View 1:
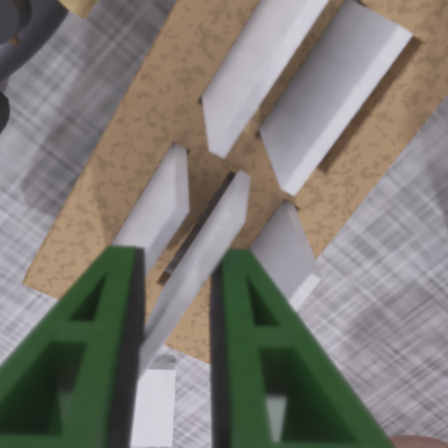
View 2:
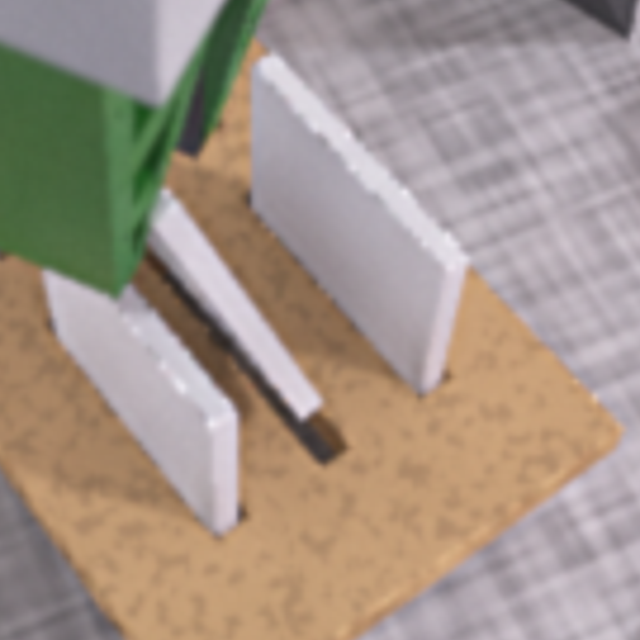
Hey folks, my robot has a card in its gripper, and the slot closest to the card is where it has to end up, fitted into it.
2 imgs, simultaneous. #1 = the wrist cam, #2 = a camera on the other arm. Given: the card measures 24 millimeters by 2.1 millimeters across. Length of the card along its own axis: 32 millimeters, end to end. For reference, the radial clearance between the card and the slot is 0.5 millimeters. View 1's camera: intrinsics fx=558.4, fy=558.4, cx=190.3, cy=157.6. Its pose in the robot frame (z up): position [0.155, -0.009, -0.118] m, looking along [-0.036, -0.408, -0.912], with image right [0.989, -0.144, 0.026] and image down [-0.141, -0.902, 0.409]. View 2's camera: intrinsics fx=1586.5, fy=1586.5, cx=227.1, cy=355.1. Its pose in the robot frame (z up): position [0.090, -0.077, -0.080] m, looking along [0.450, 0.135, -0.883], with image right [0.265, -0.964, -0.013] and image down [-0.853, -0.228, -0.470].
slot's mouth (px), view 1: (200, 233)
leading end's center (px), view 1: (206, 232)
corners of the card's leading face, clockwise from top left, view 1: (239, 169), (250, 176), (174, 292), (164, 285)
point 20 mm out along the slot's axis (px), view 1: (206, 309)
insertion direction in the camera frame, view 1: [-0.03, -0.41, 0.91]
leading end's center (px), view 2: (231, 318)
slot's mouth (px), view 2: (245, 348)
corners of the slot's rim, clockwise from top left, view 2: (146, 257), (175, 239), (350, 444), (320, 465)
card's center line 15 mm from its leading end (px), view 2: (165, 232)
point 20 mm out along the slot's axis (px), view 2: (244, 221)
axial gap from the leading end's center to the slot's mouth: 2.4 mm
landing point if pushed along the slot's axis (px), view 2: (231, 332)
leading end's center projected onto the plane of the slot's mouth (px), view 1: (205, 224)
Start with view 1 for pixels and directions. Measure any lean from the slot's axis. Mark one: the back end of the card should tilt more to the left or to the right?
right
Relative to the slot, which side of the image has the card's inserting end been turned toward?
Right
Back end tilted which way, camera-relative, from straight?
Toward the camera.
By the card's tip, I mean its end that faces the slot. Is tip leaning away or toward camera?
away
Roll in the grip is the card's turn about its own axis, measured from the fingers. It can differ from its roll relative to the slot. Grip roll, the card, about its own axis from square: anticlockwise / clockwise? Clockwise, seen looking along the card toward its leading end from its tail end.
clockwise
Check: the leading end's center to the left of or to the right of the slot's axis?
right
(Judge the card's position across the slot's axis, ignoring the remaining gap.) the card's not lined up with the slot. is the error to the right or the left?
to the right
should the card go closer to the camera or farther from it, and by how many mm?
farther from the camera, 1.6 mm
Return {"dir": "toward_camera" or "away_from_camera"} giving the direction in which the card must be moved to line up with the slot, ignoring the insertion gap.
{"dir": "away_from_camera"}
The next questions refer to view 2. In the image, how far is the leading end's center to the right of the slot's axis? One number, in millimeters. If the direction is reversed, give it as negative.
-1.2
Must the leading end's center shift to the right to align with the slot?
yes
